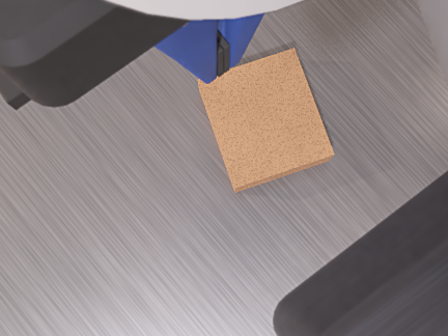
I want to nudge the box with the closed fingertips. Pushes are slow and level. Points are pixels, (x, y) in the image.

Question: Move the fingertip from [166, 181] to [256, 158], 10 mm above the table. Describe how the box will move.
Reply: It slides, and turns counterclockwise by about 25° (seen from above).
